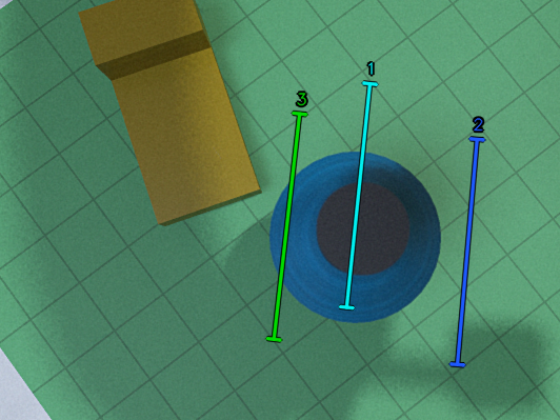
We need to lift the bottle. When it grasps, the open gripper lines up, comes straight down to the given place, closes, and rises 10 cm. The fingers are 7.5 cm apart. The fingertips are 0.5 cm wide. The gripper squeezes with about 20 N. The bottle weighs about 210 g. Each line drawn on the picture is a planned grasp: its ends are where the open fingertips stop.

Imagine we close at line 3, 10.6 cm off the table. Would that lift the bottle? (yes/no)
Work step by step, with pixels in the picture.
Open fingertips: (273, 339) and (299, 113)
Way in: clear.
Between the pads: nothing. They close 0.7 cm to the side of it.
Answer: no
